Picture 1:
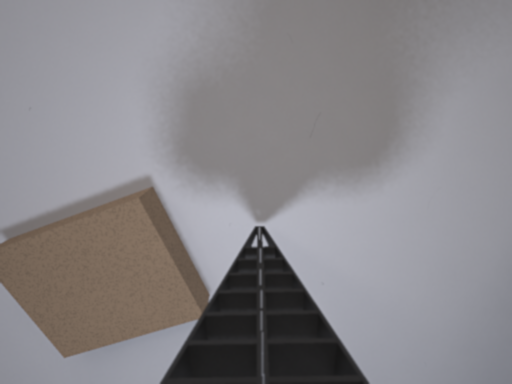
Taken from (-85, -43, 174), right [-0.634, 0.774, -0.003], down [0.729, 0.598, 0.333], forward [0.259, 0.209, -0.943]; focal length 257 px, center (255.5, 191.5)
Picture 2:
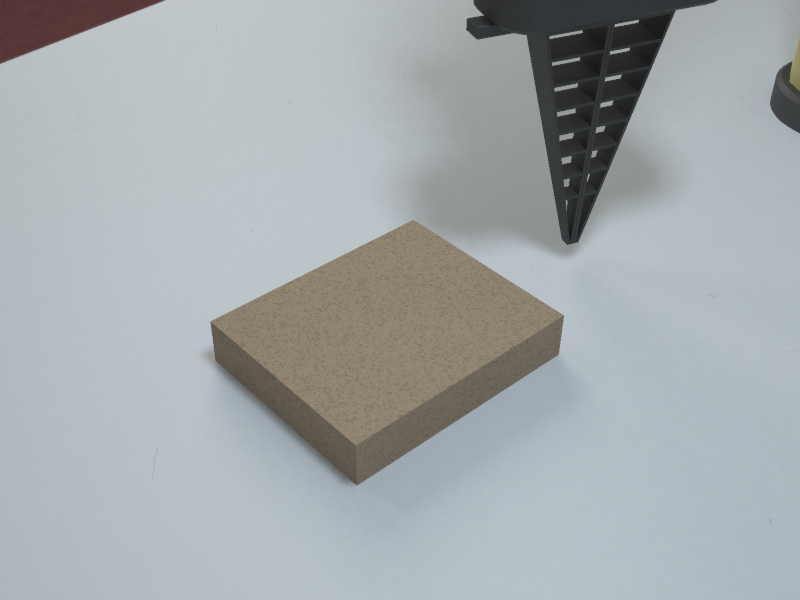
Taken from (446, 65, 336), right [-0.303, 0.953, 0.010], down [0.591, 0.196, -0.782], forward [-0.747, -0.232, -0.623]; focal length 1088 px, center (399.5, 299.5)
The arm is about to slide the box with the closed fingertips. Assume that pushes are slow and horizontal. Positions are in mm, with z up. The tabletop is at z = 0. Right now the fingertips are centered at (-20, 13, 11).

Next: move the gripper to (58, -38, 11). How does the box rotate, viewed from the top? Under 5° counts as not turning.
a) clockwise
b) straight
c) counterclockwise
b
